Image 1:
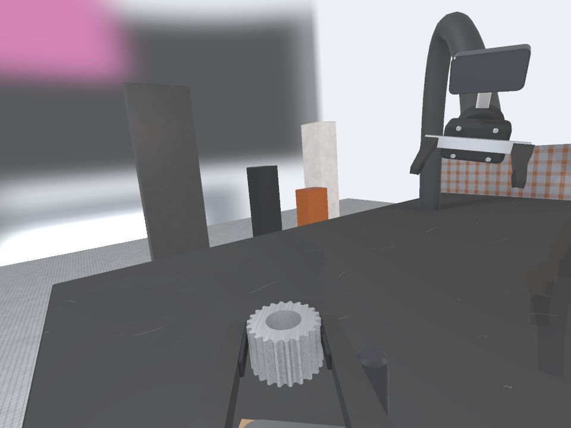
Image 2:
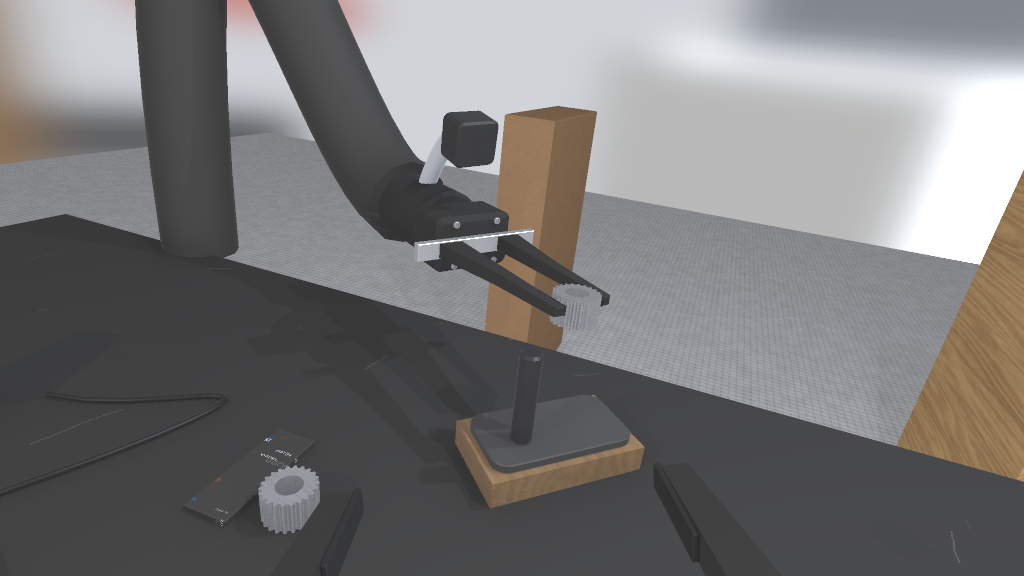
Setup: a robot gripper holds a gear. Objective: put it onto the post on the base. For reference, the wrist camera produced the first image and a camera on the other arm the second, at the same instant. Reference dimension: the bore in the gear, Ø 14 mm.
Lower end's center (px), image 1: (287, 359)
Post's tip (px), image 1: (372, 353)
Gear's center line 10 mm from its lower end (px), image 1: (285, 337)
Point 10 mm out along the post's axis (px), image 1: (371, 333)
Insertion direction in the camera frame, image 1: [0.07, 0.98, 0.19]
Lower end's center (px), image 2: (573, 320)
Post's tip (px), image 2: (532, 352)
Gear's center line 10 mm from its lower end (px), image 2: (575, 305)
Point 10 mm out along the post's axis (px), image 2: (534, 336)
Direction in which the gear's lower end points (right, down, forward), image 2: [-0.10, 0.92, 0.37]
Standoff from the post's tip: 7.5 mm
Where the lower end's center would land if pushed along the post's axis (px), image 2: (571, 331)
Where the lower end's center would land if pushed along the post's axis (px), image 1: (288, 376)
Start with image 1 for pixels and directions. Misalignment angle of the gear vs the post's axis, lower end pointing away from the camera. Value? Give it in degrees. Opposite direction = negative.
1.4
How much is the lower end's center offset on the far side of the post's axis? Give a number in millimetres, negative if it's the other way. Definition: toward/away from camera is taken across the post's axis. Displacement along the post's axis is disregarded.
-14.3
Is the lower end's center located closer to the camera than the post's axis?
Yes
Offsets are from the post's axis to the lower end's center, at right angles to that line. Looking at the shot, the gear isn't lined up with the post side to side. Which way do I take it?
Right
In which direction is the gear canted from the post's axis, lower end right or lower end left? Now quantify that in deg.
0.4° right
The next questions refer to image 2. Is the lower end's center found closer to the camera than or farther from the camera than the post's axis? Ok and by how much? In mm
32.2 mm farther
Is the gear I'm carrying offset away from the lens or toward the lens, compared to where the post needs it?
It's offset away from the lens.
